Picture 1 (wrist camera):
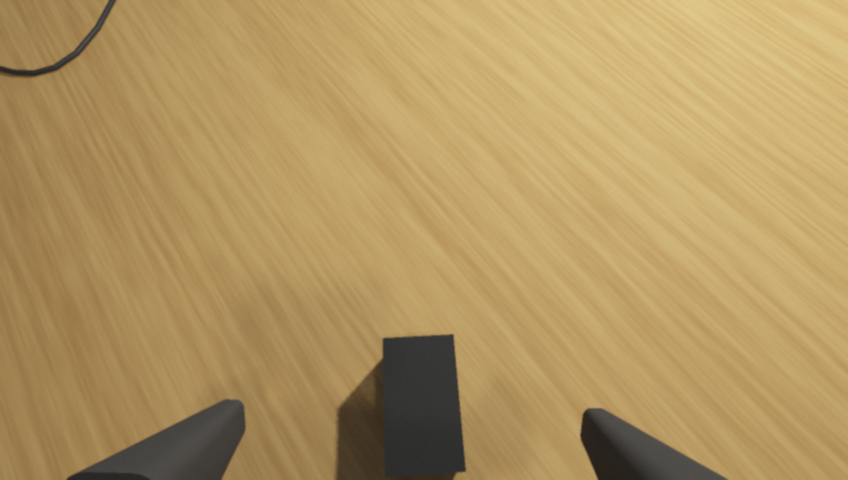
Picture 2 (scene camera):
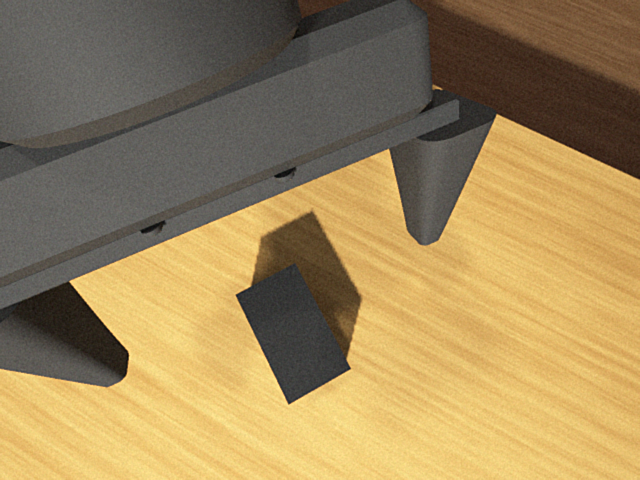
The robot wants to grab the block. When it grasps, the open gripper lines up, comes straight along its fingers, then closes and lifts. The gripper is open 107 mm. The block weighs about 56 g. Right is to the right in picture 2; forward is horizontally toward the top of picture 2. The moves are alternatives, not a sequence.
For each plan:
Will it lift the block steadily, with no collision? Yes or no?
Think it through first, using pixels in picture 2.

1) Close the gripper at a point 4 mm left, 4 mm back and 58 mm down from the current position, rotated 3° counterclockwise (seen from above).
Open fingertips: (182, 364) and (376, 266)
Their height above the table: 26 mm
Way in: clear.
The fingers overlap it by 15 mm from their tips.
Width at the pads: 32 mm
Once gripped, the pads press on it head-on.
Weight: about 56 g
Center of mass: (294, 330)
The pads can hold that.
Answer: Yes

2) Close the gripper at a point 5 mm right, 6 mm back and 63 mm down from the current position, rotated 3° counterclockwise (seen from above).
Open fingertips: (202, 369) and (390, 272)
Their height above the table: 21 mm
Way in: clear.
The fingers overlap it by 21 mm from their tips.
Width at the pads: 33 mm
Once gripped, the pads press on it head-on.
Weight: about 56 g
Center of mass: (294, 330)
The pads can hold that.
Answer: Yes
